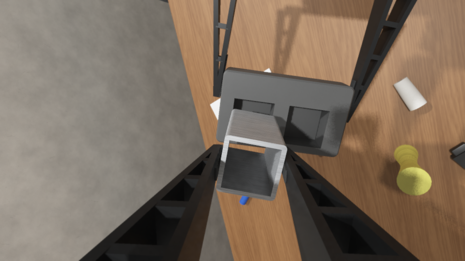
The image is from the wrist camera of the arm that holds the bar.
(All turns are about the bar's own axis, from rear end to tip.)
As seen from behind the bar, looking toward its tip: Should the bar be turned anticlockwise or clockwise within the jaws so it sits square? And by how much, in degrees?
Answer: 9° anticlockwise

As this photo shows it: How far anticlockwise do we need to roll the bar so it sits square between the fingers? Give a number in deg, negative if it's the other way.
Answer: 9

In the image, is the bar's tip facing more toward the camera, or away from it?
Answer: Away

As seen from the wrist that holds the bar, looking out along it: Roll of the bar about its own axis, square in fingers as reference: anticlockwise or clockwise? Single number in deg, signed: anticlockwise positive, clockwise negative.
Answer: -9

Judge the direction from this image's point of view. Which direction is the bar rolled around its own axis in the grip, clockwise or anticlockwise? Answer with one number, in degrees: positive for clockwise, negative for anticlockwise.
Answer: 9
